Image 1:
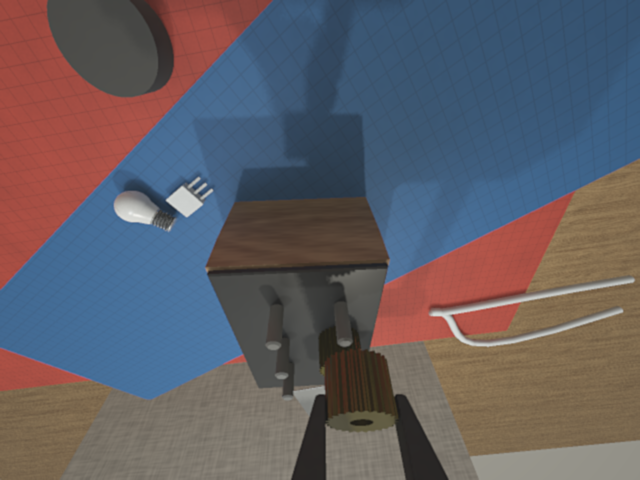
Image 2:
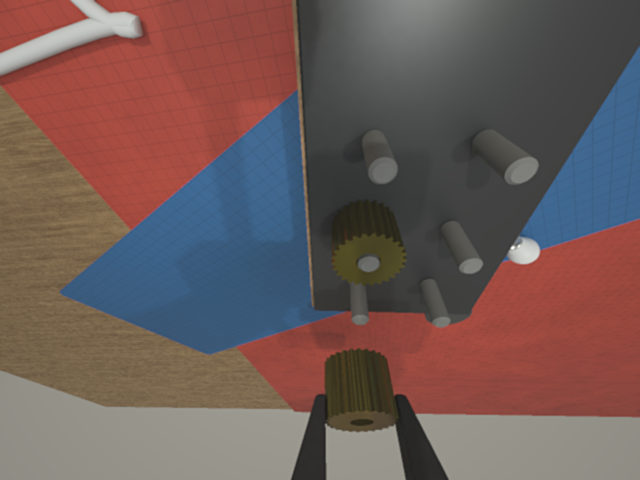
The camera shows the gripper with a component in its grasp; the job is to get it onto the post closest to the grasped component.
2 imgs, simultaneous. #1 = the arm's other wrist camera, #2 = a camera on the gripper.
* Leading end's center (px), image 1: [355, 363]
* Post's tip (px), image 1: [345, 343]
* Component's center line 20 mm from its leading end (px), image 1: [361, 419]
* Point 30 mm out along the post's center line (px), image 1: [354, 415]
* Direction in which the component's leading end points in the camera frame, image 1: [0.00, -0.65, 0.76]
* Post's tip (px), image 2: [360, 321]
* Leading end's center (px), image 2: [355, 363]
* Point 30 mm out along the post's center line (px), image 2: [367, 398]
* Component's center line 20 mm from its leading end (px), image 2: [361, 419]
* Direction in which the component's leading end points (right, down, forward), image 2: [0.00, -0.65, 0.76]
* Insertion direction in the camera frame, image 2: [0.04, -0.65, 0.76]
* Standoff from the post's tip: 13.9 mm
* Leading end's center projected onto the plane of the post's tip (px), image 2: [353, 332]
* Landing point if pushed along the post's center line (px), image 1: [351, 333]
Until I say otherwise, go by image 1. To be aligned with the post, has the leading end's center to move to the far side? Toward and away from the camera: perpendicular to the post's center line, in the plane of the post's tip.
Yes
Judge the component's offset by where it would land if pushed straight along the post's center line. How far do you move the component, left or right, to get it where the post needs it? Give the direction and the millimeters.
3.4 mm left
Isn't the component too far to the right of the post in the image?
Yes
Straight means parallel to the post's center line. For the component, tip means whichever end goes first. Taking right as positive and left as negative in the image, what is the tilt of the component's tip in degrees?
2°
